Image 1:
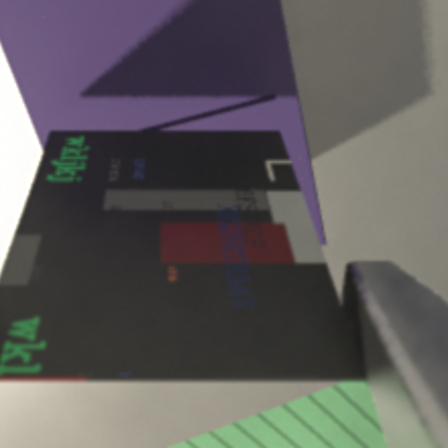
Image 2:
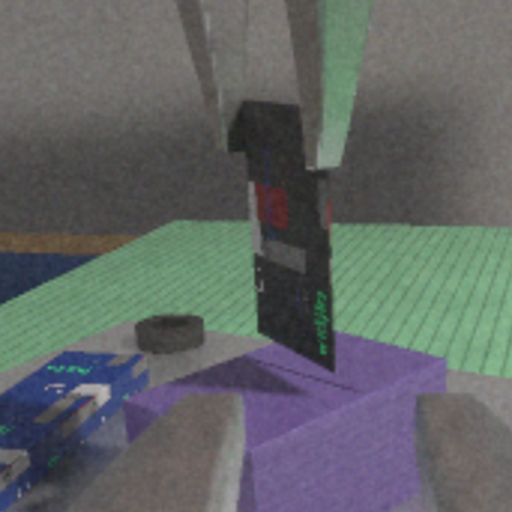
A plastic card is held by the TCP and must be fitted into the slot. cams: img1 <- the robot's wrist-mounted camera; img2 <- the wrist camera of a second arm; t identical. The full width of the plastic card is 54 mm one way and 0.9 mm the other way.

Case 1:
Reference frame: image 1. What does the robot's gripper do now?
Turn the plastic card 16° counterclockwise, as seen from its tail end. Shift the plastic card 1 mm right and 2 mm to the far side. Then slide it straight in.
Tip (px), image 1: [164, 131]
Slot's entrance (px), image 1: [167, 125]
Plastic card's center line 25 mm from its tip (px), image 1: [164, 178]
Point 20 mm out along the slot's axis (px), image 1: [167, 158]
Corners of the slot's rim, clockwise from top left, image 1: [66, 148], [271, 94], [272, 100], [67, 153]
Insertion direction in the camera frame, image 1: [0.00, -0.52, 0.85]
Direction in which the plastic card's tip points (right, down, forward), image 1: [0.00, -0.52, 0.85]
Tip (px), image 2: [294, 351]
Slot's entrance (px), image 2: [299, 373]
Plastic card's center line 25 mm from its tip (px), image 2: [290, 284]
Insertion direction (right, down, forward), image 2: [0.03, 0.93, 0.36]
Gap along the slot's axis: 9 mm
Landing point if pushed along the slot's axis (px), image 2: [295, 375]
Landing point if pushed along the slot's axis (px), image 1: [164, 116]
